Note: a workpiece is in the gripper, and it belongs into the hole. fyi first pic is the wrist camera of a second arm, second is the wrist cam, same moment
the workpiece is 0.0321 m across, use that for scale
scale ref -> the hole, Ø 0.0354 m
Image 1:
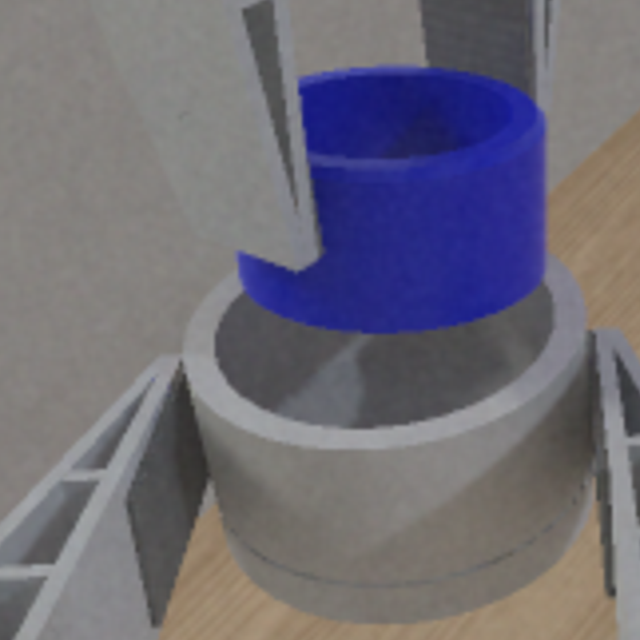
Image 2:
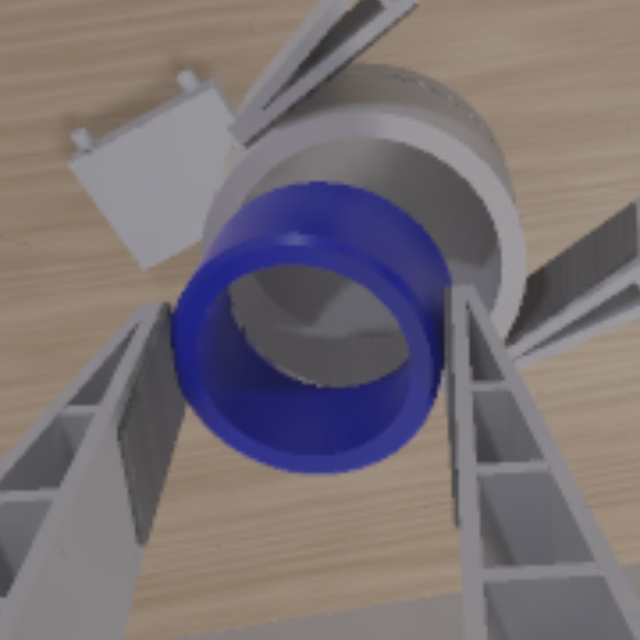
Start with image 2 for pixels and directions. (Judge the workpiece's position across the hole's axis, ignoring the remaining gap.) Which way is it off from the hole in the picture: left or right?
Left
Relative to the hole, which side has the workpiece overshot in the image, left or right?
Left
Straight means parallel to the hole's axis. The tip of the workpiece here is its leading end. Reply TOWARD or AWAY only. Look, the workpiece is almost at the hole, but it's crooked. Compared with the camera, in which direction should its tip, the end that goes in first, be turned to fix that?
AWAY
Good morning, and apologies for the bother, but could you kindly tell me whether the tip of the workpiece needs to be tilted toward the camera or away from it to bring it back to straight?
Away
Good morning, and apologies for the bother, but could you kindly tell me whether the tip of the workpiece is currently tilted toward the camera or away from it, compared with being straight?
Toward
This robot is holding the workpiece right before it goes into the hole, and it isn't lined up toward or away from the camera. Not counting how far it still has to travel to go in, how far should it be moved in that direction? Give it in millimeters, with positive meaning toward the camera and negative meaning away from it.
+2.9 mm
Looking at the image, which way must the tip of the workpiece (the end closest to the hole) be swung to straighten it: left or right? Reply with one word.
left
